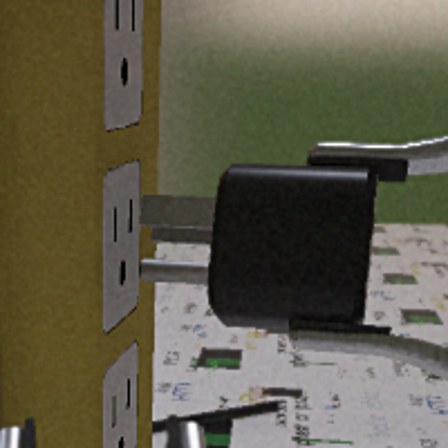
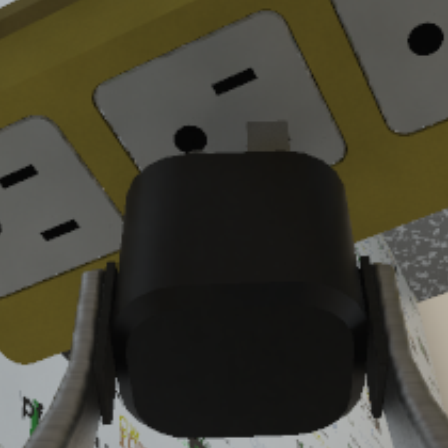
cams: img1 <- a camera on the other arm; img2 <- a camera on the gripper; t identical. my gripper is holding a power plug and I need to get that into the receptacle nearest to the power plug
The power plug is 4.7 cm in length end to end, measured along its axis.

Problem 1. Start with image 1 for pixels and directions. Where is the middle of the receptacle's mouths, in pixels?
(122, 245)

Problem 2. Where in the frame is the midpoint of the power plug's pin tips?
(144, 242)

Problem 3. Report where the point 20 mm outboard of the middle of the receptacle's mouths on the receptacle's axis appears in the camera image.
(217, 250)

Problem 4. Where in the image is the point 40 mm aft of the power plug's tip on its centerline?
(334, 252)

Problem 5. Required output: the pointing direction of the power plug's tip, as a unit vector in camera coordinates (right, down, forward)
[-0.97, -0.10, 0.24]

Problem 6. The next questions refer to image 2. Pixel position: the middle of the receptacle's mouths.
(223, 125)

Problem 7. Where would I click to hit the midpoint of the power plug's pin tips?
(235, 159)

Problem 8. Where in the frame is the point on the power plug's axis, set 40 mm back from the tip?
(240, 335)

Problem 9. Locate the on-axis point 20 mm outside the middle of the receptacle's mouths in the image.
(223, 201)

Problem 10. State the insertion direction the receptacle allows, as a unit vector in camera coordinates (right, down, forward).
[-0.03, -0.68, 0.73]

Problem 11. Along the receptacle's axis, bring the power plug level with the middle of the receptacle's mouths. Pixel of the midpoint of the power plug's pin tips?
(235, 146)

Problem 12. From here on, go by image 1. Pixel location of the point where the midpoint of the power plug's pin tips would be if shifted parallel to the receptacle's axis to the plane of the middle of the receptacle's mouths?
(128, 241)

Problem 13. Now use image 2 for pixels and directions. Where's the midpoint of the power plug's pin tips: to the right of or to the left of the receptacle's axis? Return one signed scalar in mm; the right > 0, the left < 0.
1.9

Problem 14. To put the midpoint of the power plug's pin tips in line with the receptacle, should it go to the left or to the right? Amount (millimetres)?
Left, 1.9 mm

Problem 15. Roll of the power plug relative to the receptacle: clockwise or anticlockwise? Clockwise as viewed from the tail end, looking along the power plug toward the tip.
Clockwise

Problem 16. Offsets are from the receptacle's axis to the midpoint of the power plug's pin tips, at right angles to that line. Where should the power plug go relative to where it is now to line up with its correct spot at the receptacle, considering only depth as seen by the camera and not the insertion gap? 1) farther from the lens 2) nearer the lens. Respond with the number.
2

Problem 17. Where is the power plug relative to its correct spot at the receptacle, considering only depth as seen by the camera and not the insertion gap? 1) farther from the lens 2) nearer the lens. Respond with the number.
1

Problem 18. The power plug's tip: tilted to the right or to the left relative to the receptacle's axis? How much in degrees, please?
0°
